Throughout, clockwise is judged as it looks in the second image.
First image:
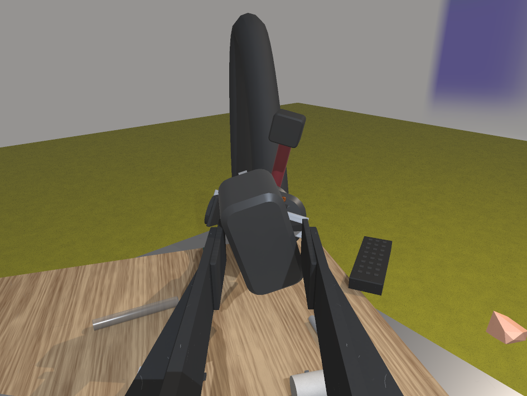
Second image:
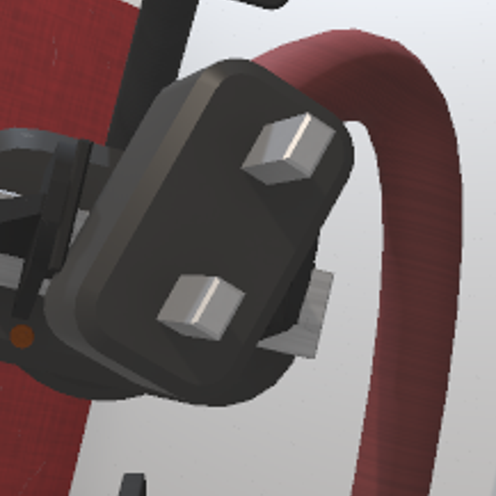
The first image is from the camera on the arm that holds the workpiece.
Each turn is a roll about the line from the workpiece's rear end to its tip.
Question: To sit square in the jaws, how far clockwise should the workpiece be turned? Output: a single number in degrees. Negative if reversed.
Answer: -17
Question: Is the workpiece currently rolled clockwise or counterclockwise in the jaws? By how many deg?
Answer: 17° clockwise
